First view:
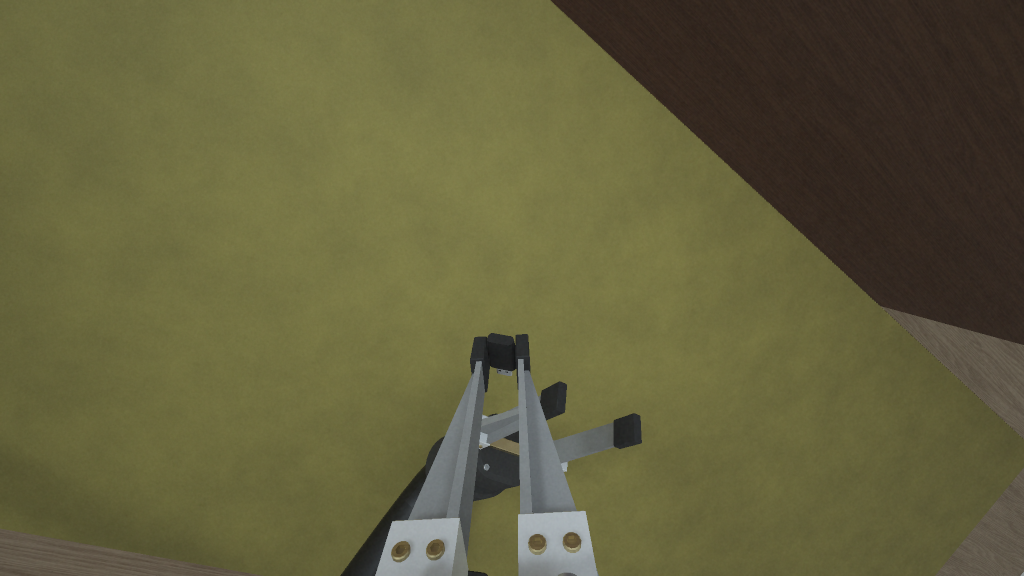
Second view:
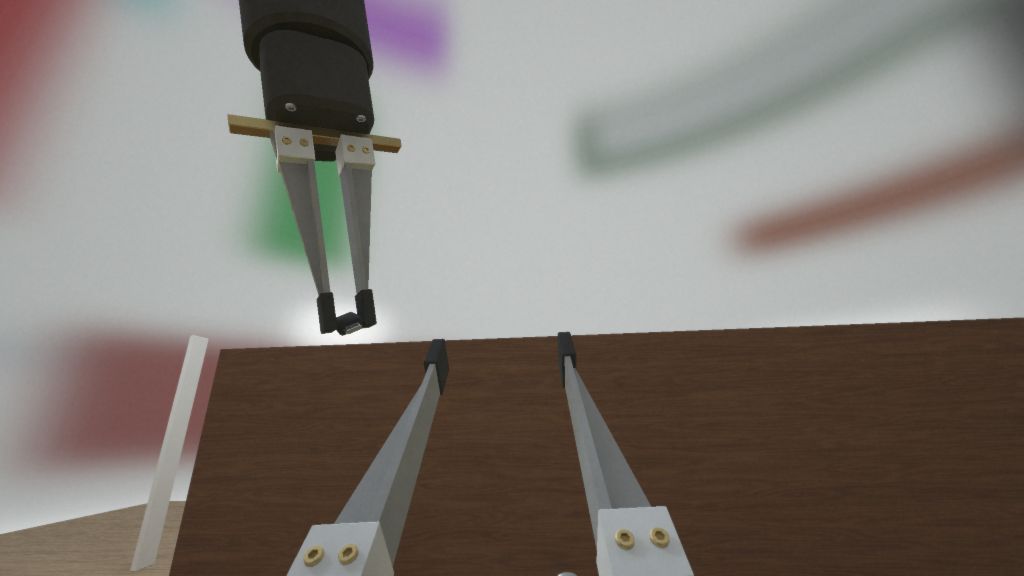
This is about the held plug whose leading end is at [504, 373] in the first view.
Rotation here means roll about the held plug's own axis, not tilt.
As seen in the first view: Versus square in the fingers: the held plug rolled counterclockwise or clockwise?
clockwise

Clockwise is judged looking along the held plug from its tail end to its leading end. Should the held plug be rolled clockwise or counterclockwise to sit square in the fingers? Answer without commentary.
counterclockwise

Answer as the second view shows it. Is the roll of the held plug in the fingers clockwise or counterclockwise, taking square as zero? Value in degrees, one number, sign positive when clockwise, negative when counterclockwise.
-17

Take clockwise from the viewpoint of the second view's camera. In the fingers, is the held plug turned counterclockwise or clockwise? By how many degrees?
17 deg counterclockwise
